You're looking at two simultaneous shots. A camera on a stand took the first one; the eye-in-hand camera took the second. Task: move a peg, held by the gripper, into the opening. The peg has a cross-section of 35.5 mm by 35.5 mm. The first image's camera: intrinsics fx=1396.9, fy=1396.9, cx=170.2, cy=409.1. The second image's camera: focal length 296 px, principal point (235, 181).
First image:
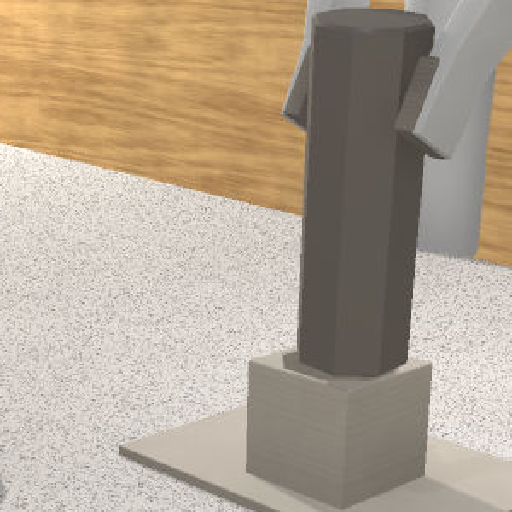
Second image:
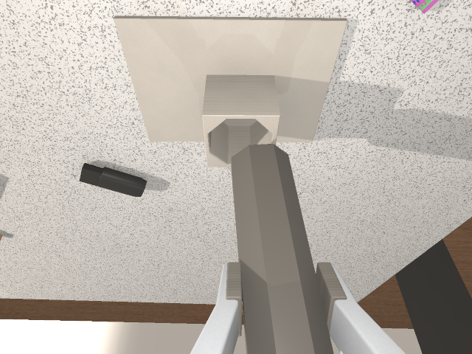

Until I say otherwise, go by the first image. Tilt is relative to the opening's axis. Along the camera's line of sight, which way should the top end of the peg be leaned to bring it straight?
Away from the camera
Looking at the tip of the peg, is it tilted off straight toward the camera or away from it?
Away
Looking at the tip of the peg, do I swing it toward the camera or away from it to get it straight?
Toward
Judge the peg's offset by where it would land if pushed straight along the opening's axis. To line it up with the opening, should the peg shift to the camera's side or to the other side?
the other side
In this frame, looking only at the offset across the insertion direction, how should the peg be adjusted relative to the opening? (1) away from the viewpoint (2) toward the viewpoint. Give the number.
1
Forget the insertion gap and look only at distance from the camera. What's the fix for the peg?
Move it away from the camera.
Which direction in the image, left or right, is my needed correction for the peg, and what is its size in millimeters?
Left, 3.4 mm
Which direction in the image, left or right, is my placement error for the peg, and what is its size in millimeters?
Right, 3.4 mm
